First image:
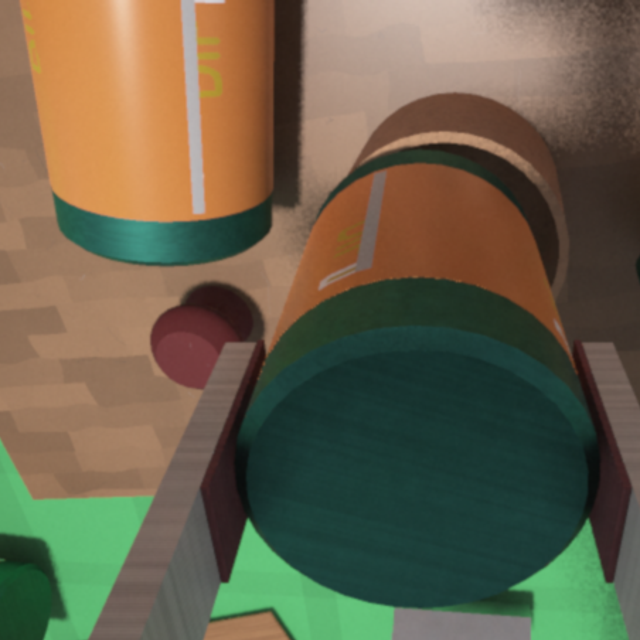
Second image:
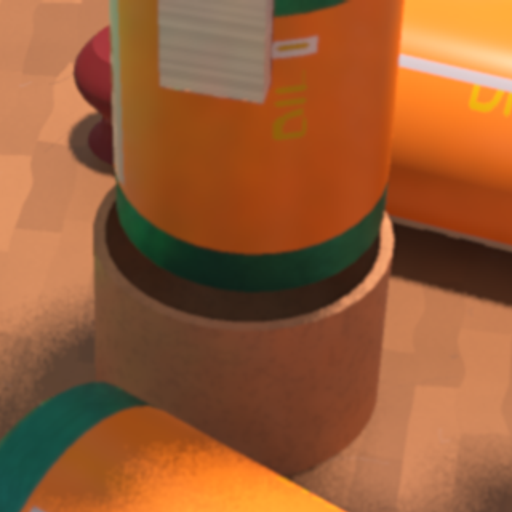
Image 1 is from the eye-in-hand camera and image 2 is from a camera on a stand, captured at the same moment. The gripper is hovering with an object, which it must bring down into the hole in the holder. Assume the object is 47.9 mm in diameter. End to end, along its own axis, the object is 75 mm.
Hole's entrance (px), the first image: (445, 255)
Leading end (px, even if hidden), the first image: (421, 258)
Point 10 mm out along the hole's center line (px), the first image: (441, 275)
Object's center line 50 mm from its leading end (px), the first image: (419, 387)
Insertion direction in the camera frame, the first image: [0.09, -0.54, 0.84]
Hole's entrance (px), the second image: (243, 232)
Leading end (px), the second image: (251, 205)
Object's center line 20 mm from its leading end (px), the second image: (253, 118)
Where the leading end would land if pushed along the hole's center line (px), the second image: (250, 216)
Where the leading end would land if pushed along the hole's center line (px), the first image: (422, 253)

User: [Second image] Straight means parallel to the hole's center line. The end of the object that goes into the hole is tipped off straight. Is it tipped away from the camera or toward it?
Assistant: away

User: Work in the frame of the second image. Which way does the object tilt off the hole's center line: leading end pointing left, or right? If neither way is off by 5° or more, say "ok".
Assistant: ok

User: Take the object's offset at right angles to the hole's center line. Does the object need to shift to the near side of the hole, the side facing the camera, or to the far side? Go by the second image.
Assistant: near

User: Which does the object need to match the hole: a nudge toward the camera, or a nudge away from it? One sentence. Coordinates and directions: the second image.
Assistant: It needs a nudge toward the camera.
